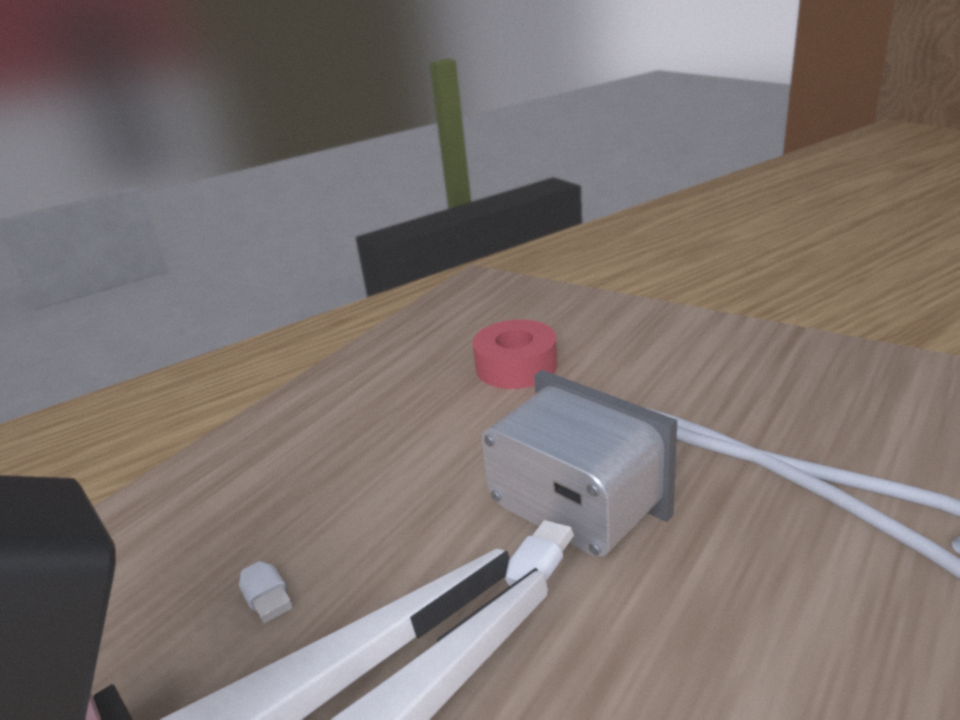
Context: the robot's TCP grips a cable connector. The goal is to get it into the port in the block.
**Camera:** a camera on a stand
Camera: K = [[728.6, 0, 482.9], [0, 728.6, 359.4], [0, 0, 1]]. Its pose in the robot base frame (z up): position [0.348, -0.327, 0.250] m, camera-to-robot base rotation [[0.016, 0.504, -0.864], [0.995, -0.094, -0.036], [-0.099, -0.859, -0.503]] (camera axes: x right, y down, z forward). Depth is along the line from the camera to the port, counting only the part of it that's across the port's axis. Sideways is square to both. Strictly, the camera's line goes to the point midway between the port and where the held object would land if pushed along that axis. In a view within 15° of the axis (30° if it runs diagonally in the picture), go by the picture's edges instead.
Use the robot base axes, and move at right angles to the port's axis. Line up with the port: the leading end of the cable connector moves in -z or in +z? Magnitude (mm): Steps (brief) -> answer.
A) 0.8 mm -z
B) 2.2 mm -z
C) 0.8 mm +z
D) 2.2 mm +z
Move down in the image ≈ -6.7 mm, along [0.57, 0.59, -0.57]
Move away from the camera ≈ 2.0 mm, along [-0.40, -0.42, -0.82]
z: -6.7 × -0.57 + 2.0 × -0.82 = 2.2 mm
Answer: D
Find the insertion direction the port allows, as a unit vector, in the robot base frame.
[-0.72, 0.69, 0.00]
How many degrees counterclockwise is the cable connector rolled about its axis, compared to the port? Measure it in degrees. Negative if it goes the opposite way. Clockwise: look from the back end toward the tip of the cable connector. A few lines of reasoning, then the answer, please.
Across its tip, its midline runs from (545, 523) to (572, 530)
Matched to the port, that would run from (545, 521) to (573, 533)
So it's rolled about 12° counterclockwise
Answer: 12
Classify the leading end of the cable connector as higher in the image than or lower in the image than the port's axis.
lower
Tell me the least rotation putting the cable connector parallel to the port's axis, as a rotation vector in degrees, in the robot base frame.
[-5, -5, -6]
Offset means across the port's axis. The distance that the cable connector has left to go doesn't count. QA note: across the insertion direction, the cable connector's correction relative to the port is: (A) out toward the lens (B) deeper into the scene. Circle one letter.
B
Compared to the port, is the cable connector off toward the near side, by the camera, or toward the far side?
Toward the near side, 2.0 mm.
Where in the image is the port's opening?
(567, 493)
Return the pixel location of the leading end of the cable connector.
(559, 527)
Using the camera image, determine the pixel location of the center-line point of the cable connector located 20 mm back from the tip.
(527, 570)
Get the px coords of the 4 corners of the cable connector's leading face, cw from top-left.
(543, 519), (570, 526), (574, 535), (547, 528)
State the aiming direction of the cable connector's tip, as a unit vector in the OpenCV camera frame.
[0.57, -0.56, 0.60]
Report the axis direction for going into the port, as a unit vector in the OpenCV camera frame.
[0.68, -0.43, 0.60]
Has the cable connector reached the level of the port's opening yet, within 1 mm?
no
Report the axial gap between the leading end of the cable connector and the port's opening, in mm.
13.6 mm
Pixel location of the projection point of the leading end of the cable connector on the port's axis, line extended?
(543, 514)
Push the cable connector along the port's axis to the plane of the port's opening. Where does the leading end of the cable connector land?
(582, 505)
